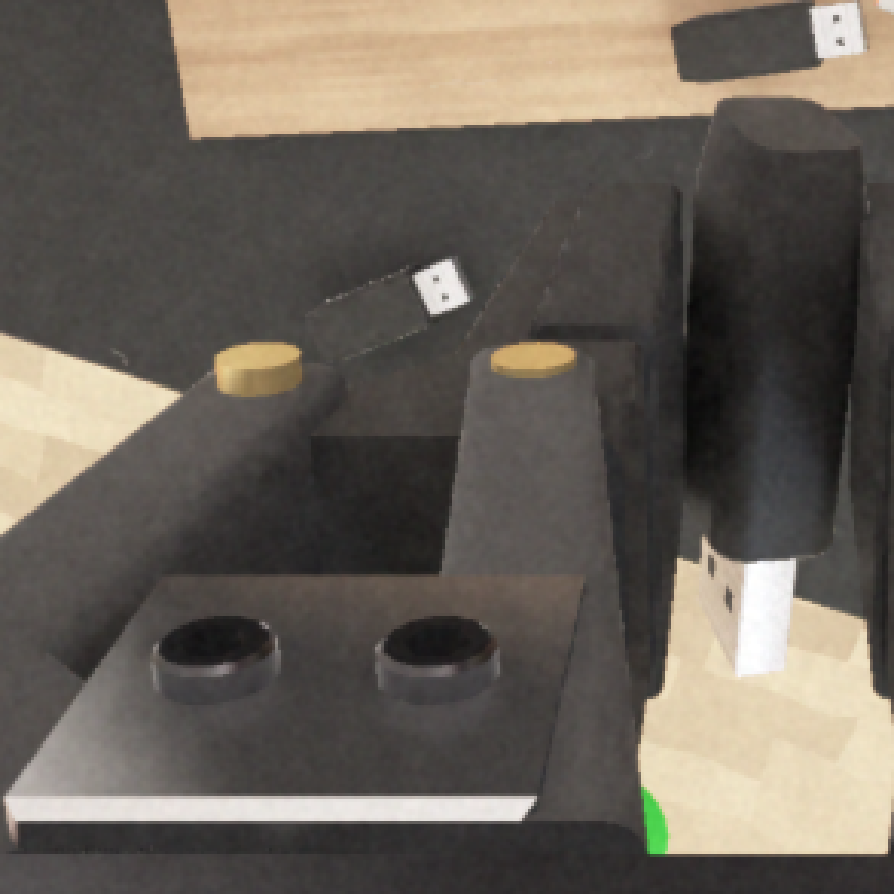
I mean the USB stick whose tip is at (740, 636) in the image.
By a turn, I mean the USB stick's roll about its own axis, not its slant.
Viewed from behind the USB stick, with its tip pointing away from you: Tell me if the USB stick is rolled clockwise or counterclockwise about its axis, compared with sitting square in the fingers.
counterclockwise
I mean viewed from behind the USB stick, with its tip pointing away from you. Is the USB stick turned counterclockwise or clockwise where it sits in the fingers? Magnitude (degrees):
counterclockwise, 18°
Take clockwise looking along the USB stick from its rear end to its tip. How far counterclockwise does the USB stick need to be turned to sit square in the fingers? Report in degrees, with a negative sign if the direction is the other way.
-18
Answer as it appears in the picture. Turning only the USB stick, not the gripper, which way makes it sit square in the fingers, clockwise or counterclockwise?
clockwise
